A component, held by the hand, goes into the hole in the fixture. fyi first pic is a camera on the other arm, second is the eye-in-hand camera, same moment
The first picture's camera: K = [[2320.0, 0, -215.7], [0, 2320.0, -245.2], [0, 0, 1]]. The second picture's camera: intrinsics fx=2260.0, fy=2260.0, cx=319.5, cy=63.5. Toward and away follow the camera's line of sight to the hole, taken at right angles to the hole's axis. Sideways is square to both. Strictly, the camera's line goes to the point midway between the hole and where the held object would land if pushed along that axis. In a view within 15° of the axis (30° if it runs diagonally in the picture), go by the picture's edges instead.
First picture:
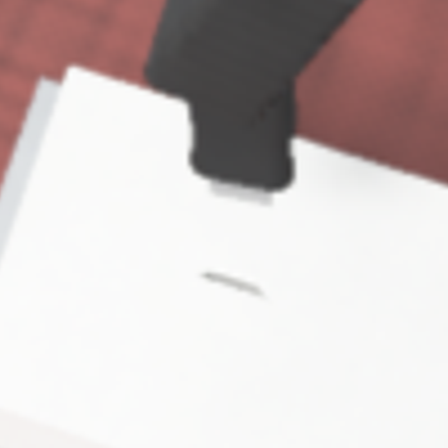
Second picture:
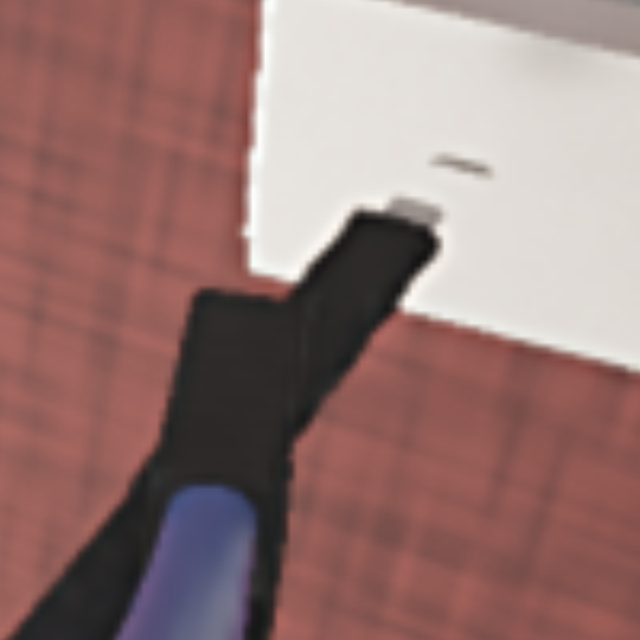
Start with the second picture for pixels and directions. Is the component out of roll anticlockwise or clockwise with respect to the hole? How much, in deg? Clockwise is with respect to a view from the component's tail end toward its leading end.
3° anticlockwise
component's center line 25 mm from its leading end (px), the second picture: (287, 368)
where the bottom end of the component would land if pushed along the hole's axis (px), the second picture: (448, 140)
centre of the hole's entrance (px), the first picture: (235, 282)
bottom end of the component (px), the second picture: (418, 203)
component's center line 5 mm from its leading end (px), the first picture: (241, 165)
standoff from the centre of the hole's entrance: 10.2 mm
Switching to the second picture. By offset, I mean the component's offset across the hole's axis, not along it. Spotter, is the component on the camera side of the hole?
Yes
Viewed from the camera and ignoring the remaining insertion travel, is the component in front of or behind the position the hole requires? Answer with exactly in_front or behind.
in_front
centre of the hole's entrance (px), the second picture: (462, 165)
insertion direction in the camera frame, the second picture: [0.29, -0.49, 0.82]
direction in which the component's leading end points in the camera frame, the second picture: [0.43, -0.45, 0.79]
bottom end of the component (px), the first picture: (241, 197)
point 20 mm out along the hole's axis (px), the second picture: (403, 295)
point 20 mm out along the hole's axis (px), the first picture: (274, 170)
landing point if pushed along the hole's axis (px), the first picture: (223, 252)
